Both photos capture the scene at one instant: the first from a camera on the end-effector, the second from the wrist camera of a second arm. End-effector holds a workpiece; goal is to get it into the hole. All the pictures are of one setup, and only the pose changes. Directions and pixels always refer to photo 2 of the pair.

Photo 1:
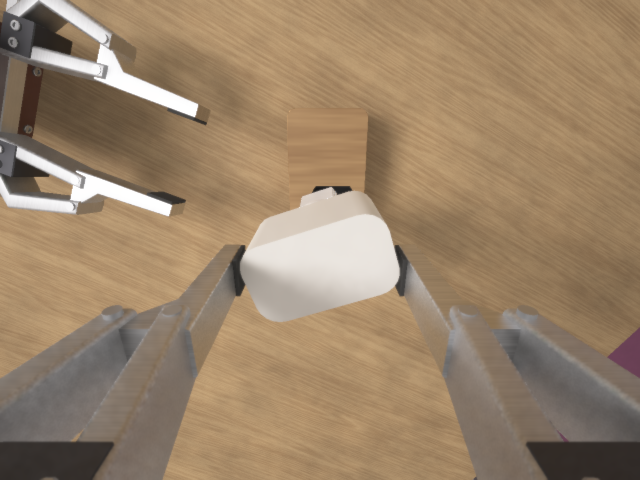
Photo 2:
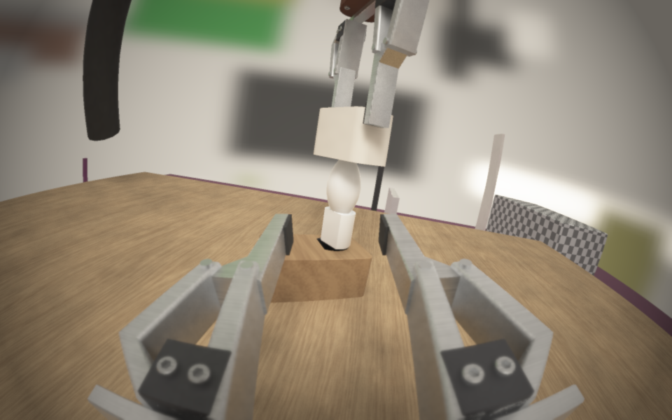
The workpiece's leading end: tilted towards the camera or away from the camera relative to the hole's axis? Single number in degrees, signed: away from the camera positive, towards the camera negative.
0
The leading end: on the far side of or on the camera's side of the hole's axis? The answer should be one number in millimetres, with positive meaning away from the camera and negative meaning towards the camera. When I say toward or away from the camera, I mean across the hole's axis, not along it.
-8
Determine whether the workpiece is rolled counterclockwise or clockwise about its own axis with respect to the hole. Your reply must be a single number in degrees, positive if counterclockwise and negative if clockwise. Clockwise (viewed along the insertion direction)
+18
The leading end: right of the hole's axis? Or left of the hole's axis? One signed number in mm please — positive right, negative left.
+3
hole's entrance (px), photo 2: (331, 243)
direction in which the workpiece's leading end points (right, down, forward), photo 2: [-0.14, 0.96, 0.24]
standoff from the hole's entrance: 4 mm

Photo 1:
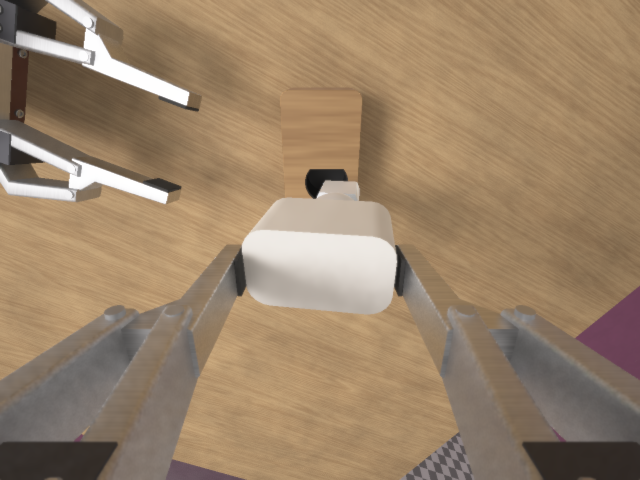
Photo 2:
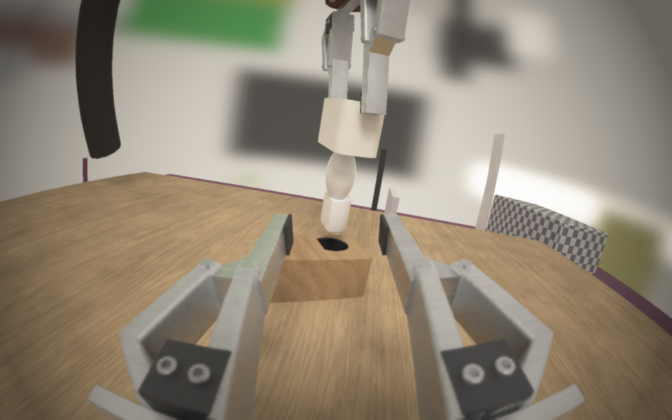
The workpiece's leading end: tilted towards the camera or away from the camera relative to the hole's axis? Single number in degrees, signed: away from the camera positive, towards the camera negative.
+8
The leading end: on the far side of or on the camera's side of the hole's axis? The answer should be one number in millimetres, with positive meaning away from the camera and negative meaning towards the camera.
+9
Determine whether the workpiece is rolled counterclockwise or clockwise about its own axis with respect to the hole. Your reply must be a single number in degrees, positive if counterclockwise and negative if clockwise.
0
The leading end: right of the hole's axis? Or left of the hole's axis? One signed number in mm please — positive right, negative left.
-2
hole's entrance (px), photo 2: (331, 243)
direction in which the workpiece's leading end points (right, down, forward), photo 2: [-0.16, 0.91, 0.37]
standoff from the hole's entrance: 13 mm

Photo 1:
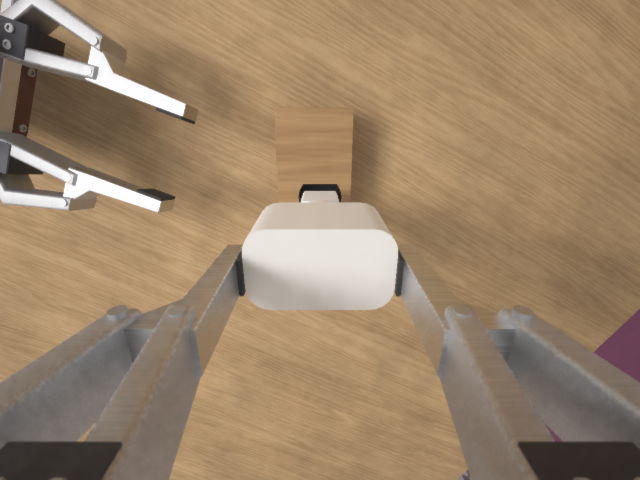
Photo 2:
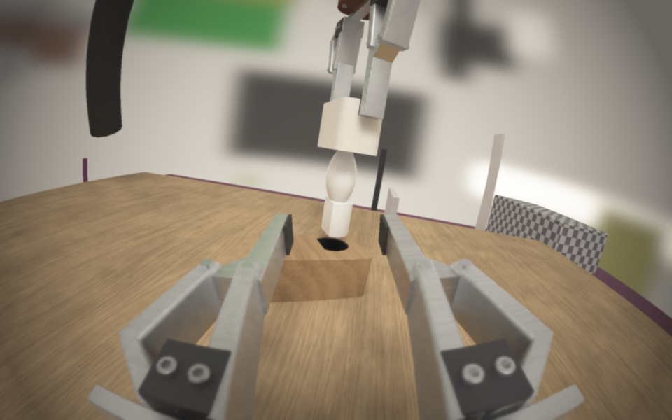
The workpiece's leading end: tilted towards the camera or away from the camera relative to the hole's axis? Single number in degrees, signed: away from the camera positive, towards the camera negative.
0
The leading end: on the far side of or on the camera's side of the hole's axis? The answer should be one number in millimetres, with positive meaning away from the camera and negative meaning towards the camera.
0
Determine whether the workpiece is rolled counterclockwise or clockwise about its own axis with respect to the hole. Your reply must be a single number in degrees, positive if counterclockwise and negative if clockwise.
0
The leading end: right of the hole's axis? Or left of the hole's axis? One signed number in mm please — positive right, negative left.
0
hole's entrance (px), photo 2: (331, 243)
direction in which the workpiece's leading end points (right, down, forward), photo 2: [-0.14, 0.96, 0.24]
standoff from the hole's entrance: 11 mm

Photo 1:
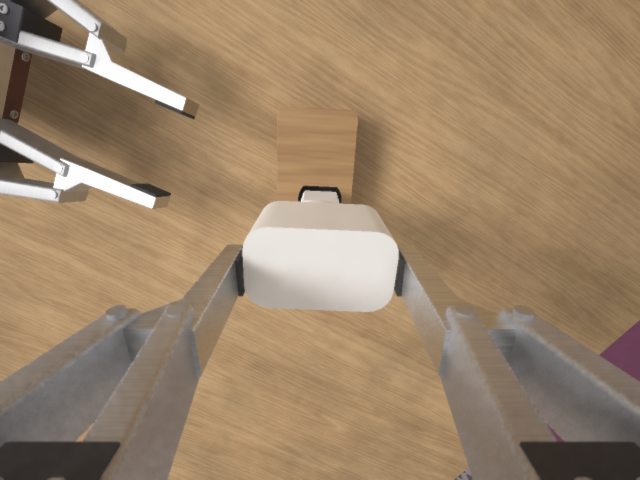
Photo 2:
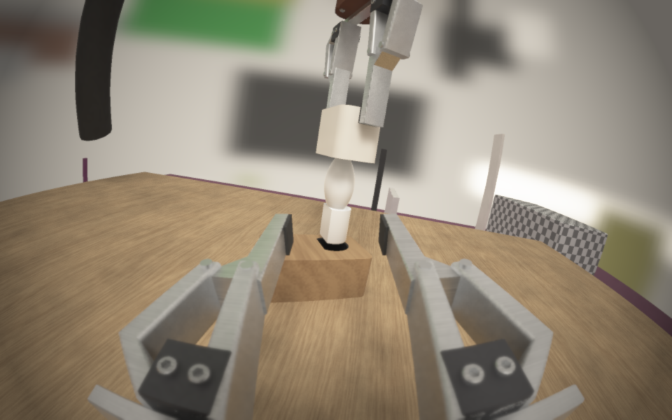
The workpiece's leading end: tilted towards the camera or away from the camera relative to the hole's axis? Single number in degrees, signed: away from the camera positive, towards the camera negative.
0
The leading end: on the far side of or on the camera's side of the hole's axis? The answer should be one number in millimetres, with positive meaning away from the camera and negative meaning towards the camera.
0
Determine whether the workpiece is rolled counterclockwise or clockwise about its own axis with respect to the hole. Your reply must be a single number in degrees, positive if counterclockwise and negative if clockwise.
0
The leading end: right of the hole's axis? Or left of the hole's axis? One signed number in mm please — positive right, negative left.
-1
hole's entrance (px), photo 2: (331, 243)
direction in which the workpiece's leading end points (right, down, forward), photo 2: [-0.14, 0.96, 0.23]
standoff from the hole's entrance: 5 mm

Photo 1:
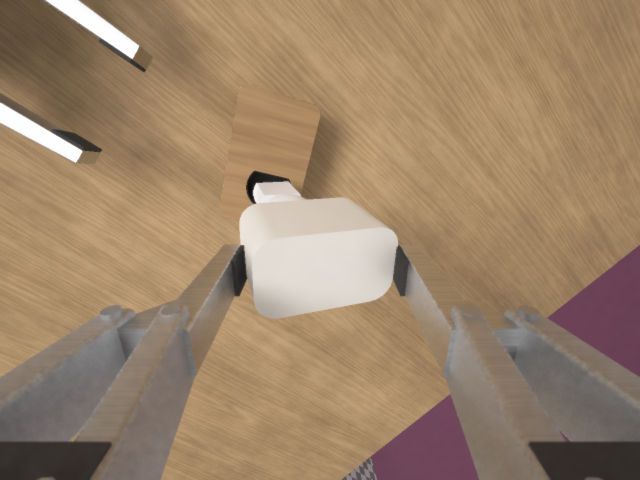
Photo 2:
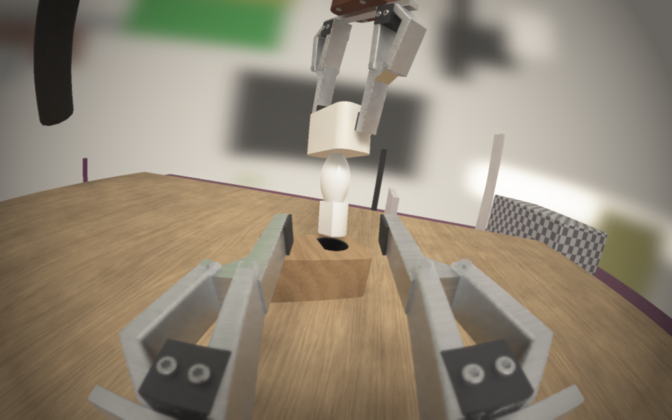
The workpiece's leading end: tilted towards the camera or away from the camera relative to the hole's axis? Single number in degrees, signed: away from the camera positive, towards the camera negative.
-11
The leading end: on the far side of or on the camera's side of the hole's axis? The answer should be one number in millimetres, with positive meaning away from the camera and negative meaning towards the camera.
+2
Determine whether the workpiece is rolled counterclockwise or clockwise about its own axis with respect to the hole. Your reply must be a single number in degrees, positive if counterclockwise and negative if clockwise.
+13
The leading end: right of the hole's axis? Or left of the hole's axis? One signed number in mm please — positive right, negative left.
-1
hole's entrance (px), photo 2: (331, 243)
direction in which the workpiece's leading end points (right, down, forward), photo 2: [-0.07, 1.00, 0.05]
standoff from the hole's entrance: 8 mm

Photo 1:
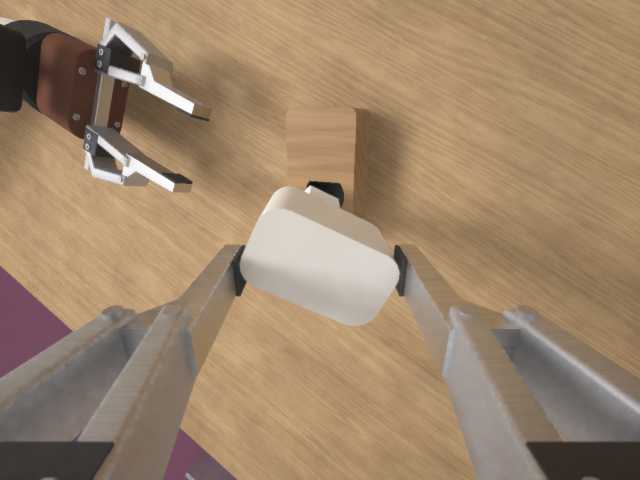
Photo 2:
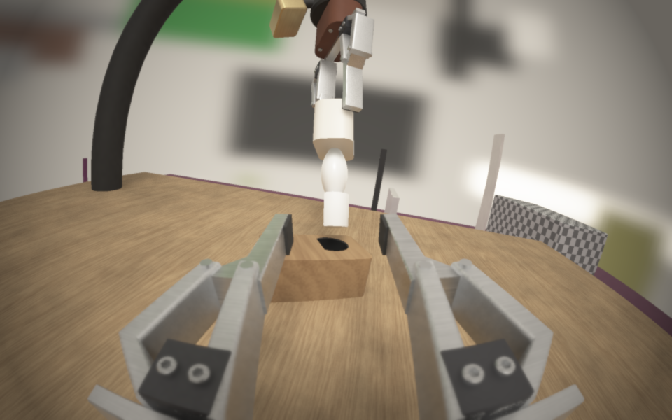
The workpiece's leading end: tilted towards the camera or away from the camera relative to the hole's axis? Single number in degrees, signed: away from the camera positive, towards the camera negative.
-22
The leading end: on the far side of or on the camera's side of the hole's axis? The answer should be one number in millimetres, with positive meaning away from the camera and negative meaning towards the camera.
+3
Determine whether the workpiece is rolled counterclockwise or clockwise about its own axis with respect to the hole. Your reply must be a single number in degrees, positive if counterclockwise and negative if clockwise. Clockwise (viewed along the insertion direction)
-26
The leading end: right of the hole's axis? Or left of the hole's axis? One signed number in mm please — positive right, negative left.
0
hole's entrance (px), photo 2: (331, 243)
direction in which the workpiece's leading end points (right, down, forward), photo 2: [-0.02, 0.99, -0.14]
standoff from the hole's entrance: 14 mm
